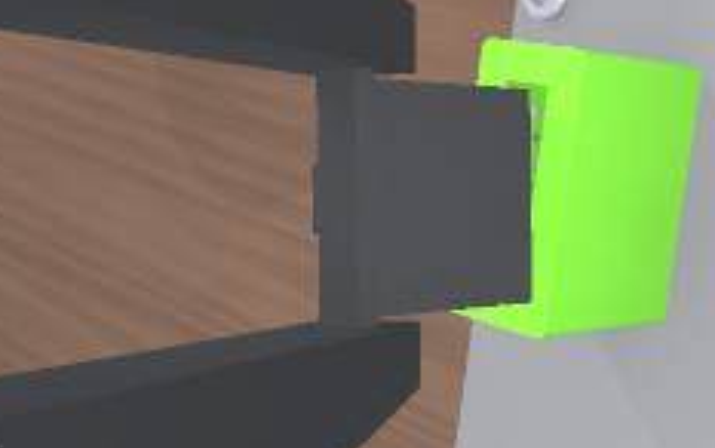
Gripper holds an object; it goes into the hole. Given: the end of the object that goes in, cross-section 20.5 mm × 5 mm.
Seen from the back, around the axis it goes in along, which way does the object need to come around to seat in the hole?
Clockwise

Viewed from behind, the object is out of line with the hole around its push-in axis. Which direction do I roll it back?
Clockwise

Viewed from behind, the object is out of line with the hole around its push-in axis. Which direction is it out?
Counterclockwise

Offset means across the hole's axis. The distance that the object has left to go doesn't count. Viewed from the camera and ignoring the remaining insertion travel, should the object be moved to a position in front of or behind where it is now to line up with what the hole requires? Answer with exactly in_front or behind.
behind

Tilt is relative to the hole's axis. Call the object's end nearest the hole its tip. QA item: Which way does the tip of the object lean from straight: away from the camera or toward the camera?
The tip leans 5° toward the camera.

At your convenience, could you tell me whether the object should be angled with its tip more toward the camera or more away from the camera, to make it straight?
Away

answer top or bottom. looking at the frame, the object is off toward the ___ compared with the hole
bottom

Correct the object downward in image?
No

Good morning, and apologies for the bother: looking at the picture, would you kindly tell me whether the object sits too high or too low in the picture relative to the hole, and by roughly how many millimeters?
Too low, by 1 mm
